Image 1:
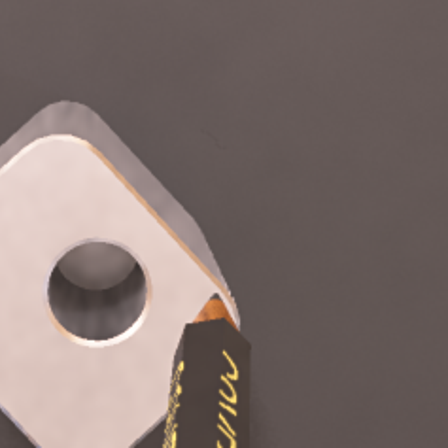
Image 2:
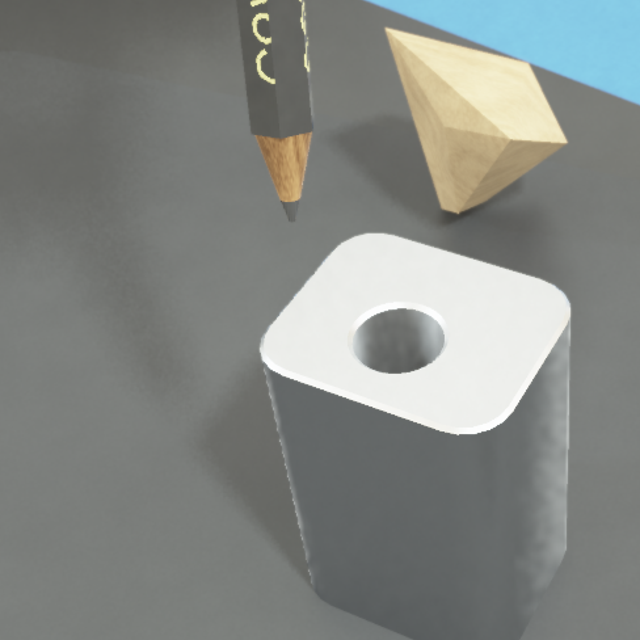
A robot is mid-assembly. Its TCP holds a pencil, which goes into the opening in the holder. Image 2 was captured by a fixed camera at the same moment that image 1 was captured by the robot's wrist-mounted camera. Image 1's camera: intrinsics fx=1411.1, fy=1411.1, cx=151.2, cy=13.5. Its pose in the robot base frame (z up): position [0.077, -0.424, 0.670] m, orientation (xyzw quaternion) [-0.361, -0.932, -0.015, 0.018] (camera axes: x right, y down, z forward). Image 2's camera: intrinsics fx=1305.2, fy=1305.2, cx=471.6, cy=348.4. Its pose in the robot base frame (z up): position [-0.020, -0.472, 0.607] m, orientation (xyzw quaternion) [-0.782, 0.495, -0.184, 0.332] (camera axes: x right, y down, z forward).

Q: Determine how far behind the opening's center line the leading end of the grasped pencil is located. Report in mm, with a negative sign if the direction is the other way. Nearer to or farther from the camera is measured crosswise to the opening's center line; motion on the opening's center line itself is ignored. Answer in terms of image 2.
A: -9.7
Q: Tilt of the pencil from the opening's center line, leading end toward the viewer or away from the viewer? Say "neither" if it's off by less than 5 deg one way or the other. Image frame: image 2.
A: Toward
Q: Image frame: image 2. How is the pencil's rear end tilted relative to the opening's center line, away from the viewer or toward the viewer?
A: Away
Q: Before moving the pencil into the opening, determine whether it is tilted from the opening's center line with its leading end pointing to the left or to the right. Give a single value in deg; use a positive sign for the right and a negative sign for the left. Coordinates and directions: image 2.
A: -3
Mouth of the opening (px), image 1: (97, 292)
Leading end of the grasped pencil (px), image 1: (216, 296)
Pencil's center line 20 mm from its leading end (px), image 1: (210, 380)
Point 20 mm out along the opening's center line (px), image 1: (98, 323)
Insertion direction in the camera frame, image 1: [-0.04, -0.02, 1.00]
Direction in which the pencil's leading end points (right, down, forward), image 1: [0.08, -0.29, 0.95]
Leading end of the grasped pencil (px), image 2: (292, 220)
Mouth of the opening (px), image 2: (398, 337)
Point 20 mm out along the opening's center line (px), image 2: (387, 243)
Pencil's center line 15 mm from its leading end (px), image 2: (282, 115)
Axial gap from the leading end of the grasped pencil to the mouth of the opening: 34.8 mm
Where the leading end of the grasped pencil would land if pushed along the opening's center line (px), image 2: (322, 391)
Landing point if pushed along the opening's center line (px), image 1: (195, 246)
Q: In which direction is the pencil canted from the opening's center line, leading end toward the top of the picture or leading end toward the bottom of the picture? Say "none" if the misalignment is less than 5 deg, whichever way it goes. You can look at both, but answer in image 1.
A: Up
